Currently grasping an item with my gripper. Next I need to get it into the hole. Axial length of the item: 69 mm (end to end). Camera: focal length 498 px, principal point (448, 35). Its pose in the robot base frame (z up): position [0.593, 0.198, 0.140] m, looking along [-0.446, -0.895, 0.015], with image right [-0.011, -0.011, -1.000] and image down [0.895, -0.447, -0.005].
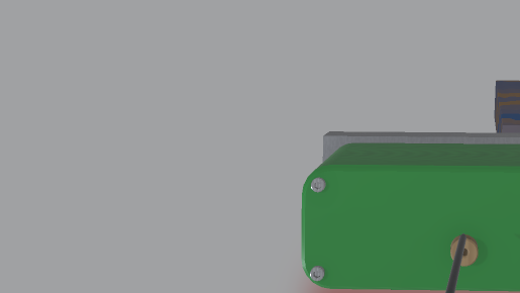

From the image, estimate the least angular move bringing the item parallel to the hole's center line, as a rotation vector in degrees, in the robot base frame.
[-5, 3, 0]
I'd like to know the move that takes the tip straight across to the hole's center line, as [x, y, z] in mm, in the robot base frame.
[8.6, -4.1, -0.4]
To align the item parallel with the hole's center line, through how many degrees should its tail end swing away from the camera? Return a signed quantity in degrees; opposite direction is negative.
0.0
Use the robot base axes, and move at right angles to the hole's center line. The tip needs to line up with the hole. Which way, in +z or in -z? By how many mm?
0 mm
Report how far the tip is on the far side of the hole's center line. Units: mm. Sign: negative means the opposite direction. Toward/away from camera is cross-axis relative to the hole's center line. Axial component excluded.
-10
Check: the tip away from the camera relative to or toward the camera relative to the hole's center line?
toward
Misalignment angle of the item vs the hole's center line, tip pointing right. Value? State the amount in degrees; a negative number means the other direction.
6.1
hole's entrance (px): (464, 252)
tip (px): (463, 233)
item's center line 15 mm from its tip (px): (458, 258)
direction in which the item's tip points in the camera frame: [0.12, 0.01, 0.99]
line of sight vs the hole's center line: 22.7°
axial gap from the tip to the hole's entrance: 11 mm
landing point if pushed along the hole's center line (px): (463, 219)
